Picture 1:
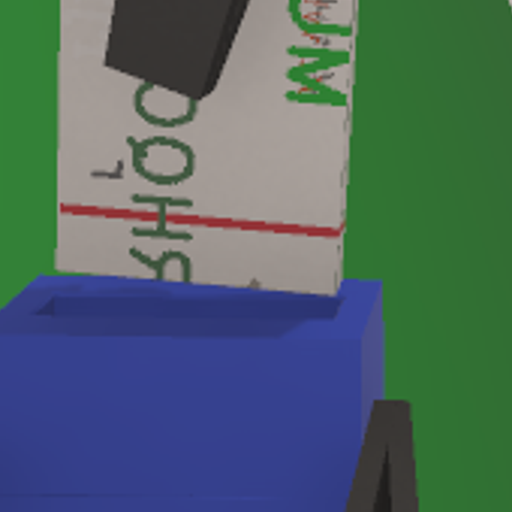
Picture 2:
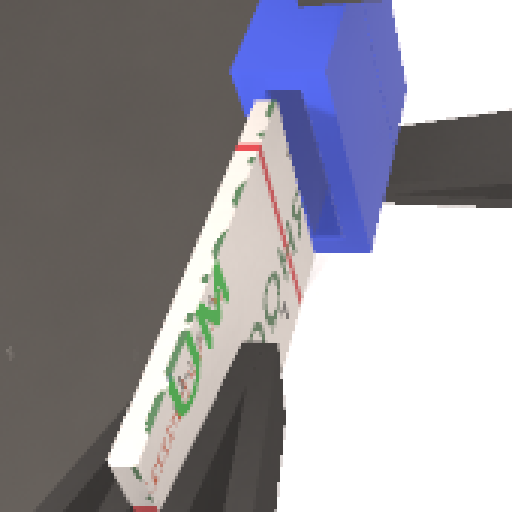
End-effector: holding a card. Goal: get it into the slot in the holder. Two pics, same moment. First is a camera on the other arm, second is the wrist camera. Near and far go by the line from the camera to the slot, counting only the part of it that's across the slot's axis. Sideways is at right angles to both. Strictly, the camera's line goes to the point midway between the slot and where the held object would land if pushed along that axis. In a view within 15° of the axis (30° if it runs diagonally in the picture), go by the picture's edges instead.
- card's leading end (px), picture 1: (200, 278)
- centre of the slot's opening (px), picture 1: (190, 305)
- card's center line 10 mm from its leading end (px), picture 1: (204, 168)
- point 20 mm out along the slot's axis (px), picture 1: (181, 75)
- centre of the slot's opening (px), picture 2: (307, 170)
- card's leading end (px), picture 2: (287, 182)
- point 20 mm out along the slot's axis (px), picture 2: (247, 370)
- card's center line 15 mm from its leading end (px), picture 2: (240, 321)
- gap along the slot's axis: 1.5 mm
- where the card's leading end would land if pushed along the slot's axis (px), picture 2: (291, 169)
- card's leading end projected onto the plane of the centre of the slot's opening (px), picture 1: (201, 295)
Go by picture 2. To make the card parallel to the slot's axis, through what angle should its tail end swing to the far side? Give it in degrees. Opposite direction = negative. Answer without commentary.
4
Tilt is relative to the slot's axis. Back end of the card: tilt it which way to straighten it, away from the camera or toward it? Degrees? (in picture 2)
Away from the camera, 4°
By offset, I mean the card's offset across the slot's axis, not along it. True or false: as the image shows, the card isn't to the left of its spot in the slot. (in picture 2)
False
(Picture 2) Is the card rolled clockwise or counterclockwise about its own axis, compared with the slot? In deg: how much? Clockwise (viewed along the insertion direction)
0 deg
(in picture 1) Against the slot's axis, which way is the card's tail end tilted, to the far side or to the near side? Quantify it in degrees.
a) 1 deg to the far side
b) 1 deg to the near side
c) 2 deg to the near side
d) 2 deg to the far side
c
